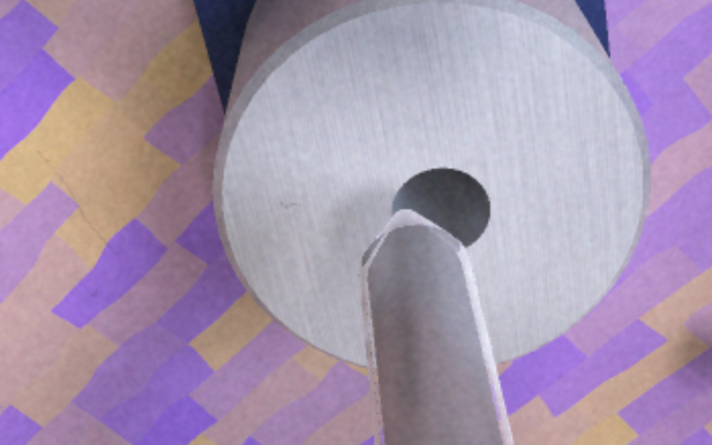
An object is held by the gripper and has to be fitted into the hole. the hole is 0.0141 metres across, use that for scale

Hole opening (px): [441, 212]
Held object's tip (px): [405, 220]
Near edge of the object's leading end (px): [403, 208]
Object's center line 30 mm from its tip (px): [432, 375]
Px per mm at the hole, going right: 7.1
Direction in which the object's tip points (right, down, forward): [-0.01, -0.60, 0.80]
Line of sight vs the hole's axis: 30°
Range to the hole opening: 15.4 cm
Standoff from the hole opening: 17.2 mm
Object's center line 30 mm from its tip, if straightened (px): [418, 369]
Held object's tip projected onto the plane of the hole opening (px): [399, 157]

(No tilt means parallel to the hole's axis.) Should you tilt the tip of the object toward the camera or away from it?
away

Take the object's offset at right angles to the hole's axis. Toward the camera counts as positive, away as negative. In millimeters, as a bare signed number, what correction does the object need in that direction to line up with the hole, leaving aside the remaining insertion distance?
-9.3

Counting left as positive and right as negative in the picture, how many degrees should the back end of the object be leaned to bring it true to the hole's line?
2°
